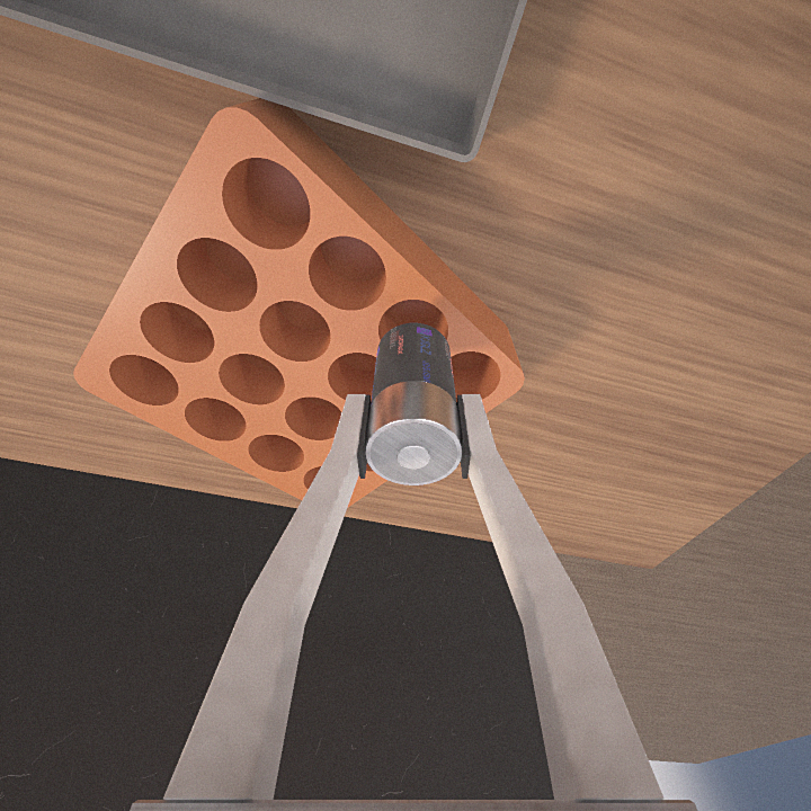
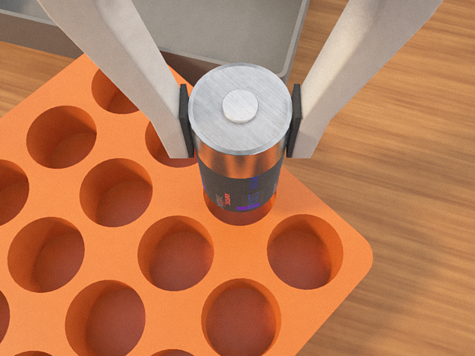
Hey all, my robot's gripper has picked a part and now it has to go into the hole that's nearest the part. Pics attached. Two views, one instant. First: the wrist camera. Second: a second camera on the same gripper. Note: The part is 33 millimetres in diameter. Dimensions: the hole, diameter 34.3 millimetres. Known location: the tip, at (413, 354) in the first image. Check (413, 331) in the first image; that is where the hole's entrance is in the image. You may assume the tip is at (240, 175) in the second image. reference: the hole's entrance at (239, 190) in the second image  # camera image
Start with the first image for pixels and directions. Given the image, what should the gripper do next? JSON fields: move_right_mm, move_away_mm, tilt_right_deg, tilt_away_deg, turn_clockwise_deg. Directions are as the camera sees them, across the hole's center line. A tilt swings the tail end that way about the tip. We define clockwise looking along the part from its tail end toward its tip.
{"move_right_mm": -0.2, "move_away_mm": -0.1, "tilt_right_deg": 0, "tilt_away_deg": 0, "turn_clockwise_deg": 0}
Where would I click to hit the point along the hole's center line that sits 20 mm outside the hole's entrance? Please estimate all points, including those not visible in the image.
(413, 354)
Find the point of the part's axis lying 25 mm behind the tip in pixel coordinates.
(413, 389)
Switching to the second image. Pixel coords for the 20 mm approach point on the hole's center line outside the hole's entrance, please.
(239, 175)
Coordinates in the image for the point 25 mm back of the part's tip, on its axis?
(240, 152)
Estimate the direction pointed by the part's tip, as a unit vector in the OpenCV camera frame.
[0.00, 0.35, 0.94]
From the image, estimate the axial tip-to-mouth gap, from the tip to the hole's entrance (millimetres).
19.8
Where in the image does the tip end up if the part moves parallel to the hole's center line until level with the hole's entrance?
(240, 190)
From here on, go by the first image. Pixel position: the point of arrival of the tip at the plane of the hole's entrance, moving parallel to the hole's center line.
(413, 332)
